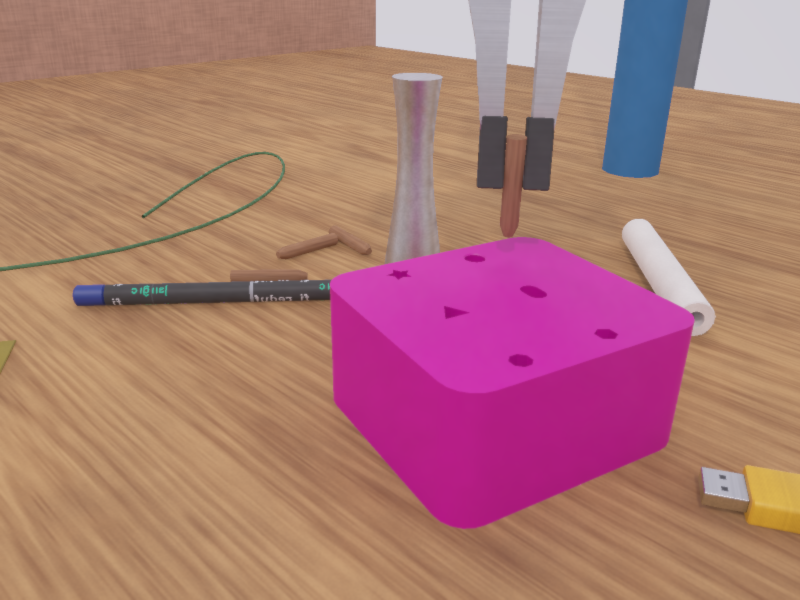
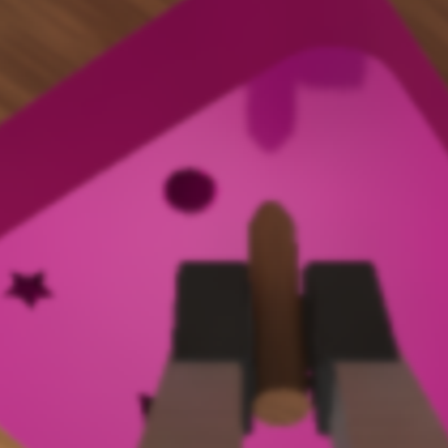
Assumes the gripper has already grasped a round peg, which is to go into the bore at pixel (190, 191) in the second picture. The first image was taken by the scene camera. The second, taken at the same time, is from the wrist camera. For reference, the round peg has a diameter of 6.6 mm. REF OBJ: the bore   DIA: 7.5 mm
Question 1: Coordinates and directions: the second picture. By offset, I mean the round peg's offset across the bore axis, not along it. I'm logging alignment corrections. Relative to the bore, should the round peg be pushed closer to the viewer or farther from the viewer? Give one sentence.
It should be pushed farther from the viewer.

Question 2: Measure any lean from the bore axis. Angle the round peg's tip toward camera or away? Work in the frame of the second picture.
away

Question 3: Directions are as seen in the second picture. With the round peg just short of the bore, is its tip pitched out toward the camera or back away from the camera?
Out toward the camera

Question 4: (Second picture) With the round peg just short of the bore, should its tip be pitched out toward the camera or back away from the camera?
Back away from the camera

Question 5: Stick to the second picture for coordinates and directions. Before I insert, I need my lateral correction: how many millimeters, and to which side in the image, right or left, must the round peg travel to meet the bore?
11 mm, left
